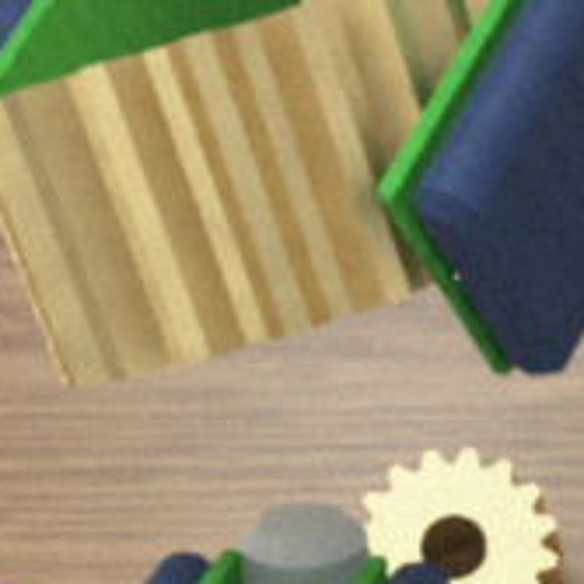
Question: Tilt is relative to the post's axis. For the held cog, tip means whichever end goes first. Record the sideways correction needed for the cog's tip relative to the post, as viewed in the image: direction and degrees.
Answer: Left, 13.3°
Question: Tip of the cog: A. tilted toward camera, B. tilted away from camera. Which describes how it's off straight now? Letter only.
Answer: A
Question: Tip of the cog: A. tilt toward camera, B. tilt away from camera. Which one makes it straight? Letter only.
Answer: B
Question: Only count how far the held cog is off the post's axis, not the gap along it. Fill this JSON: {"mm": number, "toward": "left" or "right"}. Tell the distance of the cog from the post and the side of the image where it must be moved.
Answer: {"mm": 1.9, "toward": "left"}
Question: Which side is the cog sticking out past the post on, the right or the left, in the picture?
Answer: right
